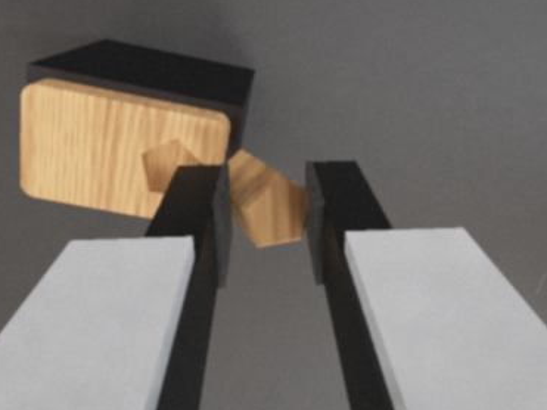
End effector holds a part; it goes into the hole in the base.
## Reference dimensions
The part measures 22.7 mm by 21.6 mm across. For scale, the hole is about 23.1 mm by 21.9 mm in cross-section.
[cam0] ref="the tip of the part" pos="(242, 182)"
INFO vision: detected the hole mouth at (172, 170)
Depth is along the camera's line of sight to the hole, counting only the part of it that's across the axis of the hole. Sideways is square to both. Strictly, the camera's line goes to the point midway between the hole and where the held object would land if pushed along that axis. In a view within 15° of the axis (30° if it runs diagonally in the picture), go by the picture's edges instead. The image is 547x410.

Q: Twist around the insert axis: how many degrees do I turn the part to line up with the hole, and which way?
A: 13°, clockwise
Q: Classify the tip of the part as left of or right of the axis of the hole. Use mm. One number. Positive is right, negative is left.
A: 24.3
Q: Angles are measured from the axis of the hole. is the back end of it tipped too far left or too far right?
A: right
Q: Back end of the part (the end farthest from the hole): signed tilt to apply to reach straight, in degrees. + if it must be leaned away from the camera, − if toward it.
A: 14°
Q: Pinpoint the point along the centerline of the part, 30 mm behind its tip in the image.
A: (273, 208)
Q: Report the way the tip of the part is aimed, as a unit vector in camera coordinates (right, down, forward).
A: [-0.38, -0.26, 0.89]
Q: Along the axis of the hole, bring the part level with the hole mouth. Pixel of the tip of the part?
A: (243, 177)
